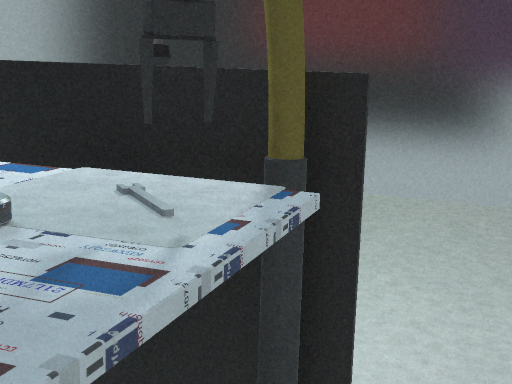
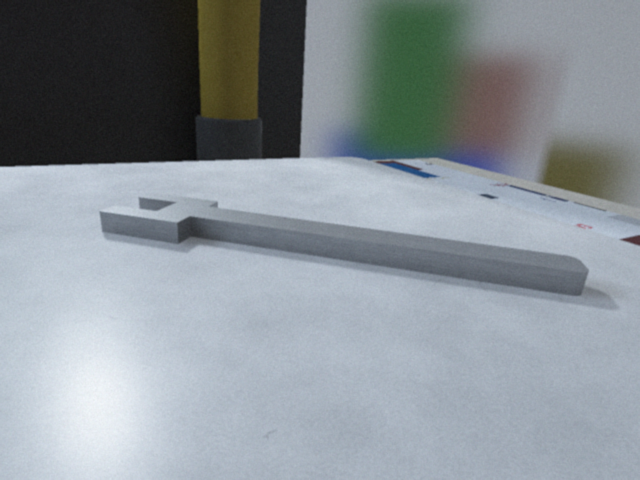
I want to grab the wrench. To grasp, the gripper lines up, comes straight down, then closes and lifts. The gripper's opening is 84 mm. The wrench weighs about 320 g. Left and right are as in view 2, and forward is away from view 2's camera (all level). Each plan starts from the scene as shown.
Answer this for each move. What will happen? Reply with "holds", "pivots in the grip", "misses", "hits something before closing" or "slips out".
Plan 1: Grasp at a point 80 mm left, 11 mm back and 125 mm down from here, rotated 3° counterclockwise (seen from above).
holds
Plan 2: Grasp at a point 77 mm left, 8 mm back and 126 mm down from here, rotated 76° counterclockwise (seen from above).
hits something before closing
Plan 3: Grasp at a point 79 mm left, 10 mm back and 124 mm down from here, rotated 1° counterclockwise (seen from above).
holds
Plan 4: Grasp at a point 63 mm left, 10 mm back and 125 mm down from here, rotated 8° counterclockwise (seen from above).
holds
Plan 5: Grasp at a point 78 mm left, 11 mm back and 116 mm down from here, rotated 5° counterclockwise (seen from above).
misses
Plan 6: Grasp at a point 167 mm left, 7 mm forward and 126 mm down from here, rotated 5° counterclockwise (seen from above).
pivots in the grip
